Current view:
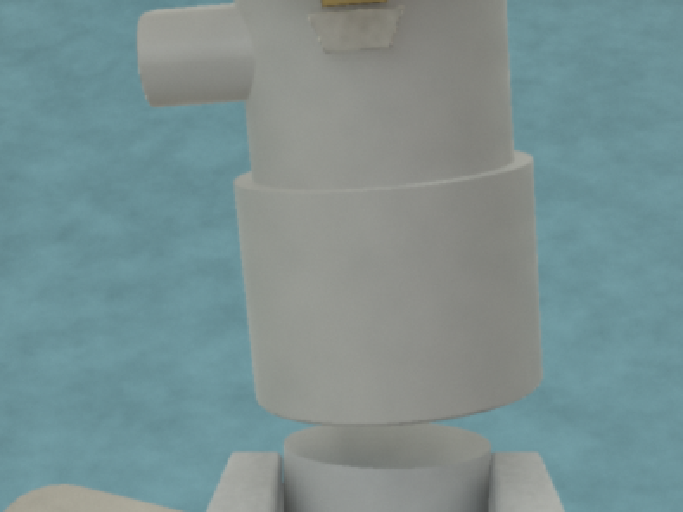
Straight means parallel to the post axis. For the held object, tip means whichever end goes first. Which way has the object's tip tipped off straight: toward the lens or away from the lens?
Away from the lens, by 2°.

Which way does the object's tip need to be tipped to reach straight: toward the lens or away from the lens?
Toward the lens, by 2°.

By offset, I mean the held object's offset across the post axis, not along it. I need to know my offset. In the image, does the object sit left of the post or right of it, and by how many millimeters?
Right of it, 0.9 mm

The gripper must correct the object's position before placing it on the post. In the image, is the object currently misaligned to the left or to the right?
To the right

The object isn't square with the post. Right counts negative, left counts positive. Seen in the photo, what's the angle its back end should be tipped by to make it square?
-5°

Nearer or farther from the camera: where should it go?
farther

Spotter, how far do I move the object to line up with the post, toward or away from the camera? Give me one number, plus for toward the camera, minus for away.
-2.5 mm
